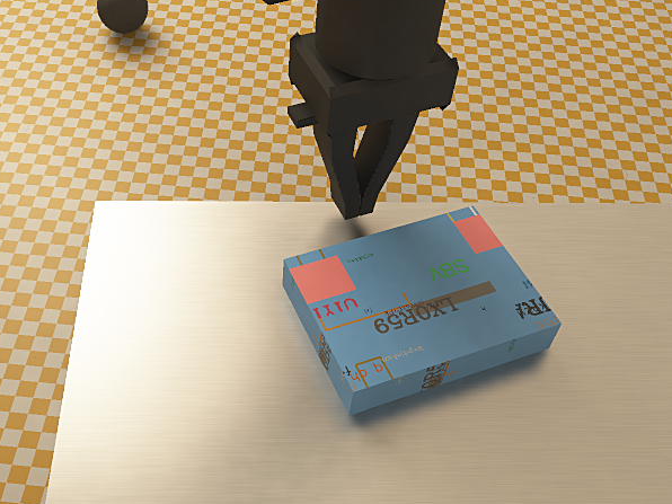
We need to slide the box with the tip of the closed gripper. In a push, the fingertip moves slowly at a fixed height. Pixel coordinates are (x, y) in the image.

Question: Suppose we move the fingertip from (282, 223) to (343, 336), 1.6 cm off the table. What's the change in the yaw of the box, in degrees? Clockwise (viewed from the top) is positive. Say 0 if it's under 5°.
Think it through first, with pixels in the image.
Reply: In the image, it goes mostly down.
The center of mass is at (415, 303). Projected to the push's height, it's at (416, 298).
The push's line passes left of the center of mass.
Pushing down, left of the center of mass, turns it counterclockwise.
Answer: -38
